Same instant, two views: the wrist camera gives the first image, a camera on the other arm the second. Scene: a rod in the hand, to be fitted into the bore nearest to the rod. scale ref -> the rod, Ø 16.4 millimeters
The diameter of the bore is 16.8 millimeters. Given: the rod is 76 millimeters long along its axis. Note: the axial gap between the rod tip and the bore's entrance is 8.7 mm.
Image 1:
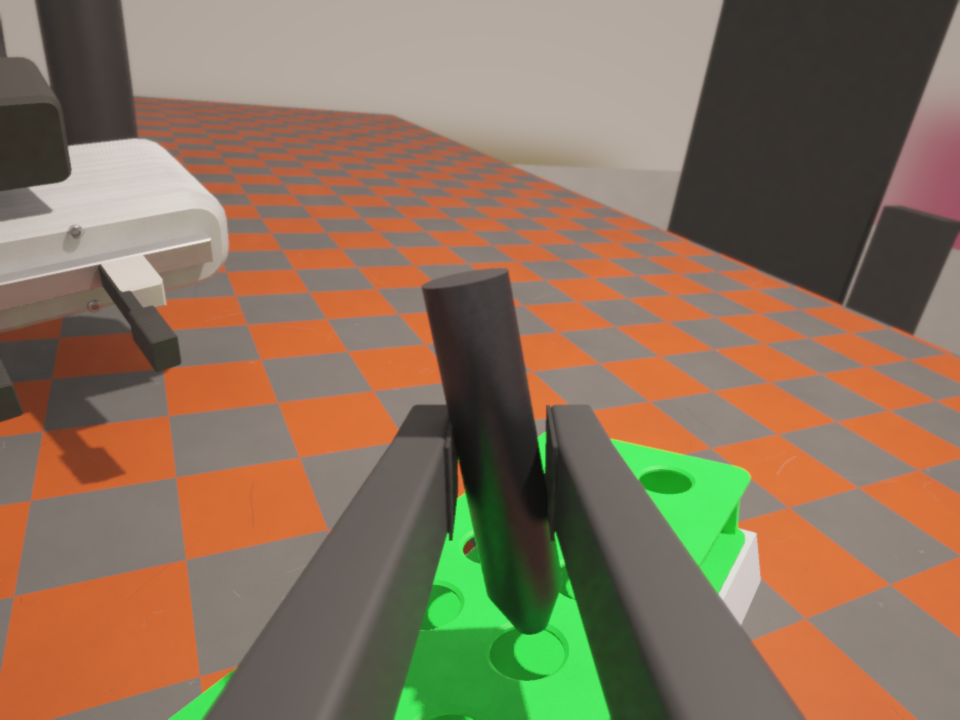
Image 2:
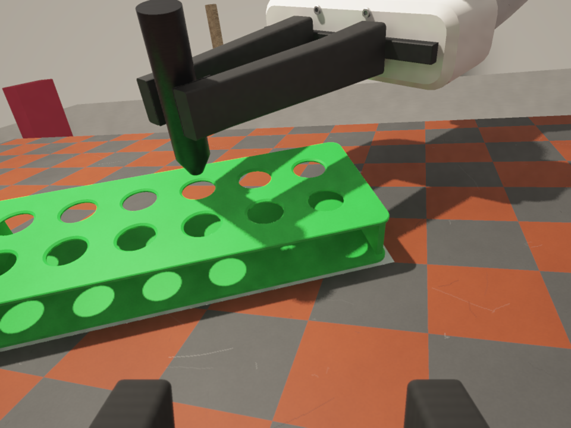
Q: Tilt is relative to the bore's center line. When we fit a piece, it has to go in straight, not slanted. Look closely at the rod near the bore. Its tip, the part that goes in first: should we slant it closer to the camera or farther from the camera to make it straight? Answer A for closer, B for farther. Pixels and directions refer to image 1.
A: B

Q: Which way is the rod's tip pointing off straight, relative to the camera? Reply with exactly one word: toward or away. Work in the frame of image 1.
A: toward

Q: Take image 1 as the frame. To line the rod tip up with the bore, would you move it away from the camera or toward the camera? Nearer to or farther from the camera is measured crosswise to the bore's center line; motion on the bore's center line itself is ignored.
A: Away

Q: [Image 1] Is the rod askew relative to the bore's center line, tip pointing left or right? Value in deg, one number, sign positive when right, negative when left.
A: 7

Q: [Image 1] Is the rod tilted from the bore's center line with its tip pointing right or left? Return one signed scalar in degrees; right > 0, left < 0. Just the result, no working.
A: 7

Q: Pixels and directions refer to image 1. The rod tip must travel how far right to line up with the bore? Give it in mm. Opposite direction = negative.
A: -1.4

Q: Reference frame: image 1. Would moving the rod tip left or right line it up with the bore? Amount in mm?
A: Left, 1.4 mm
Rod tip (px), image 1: [531, 623]
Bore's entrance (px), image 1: [526, 648]
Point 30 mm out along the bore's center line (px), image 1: [520, 531]
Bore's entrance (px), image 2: [198, 188]
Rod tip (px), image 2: [196, 170]
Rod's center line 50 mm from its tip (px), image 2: [174, 74]
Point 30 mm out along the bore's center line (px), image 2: [184, 134]
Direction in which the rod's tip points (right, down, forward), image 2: [0.01, 0.70, 0.72]
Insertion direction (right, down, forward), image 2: [0.07, 0.78, 0.62]
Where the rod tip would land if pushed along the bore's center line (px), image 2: [200, 185]
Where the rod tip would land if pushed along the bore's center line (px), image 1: [533, 655]
